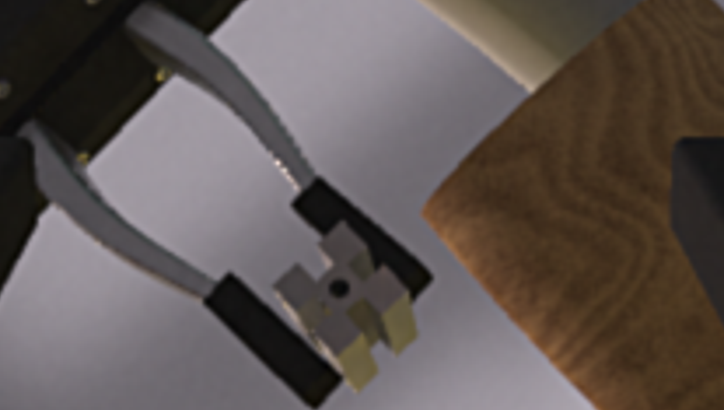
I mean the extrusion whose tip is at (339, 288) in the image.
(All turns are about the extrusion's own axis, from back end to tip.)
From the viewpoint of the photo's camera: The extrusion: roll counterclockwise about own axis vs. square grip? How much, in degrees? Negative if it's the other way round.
-5
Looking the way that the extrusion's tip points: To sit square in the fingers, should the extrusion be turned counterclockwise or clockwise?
Clockwise
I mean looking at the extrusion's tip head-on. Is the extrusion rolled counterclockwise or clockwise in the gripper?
Clockwise
